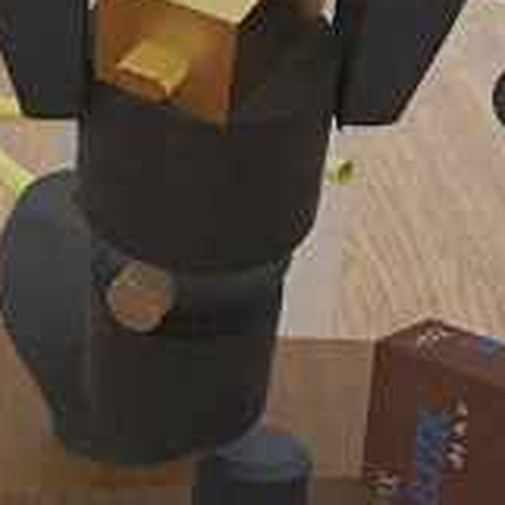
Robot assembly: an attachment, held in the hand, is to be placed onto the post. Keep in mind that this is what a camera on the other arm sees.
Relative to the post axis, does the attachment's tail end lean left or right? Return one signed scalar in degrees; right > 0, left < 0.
2
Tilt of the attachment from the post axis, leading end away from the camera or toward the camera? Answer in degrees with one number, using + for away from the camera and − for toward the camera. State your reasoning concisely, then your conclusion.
If it were straight, the attachment would be seen about 67° from end-on
It's seen about 46° from end-on
Its tail end leans 67 - 46 = 21° toward the camera, so its leading end points away from the camera
So: 21
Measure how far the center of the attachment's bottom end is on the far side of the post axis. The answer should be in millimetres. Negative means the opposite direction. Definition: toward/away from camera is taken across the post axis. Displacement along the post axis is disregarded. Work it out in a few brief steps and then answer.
Leading end at (175, 387), post at (255, 444)
Gap along the axis ≈ 5.5 mm
Pushed straight on, it lands at (173, 424)
Its miss has a component of 13.6 px away from the camera
Scale that way ≈ 3.09 px/mm
Offset = 13.6 / 3.09 = 4.4 mm
So: 4.4
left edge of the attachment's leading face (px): (84, 378)
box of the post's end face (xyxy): [208, 424, 302, 464]
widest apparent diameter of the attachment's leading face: 184 px
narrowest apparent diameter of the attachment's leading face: 128 px
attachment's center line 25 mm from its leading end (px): (191, 245)
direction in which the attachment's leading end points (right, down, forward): [-0.11, 0.66, 0.74]
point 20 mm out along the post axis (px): (266, 304)
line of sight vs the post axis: 65°
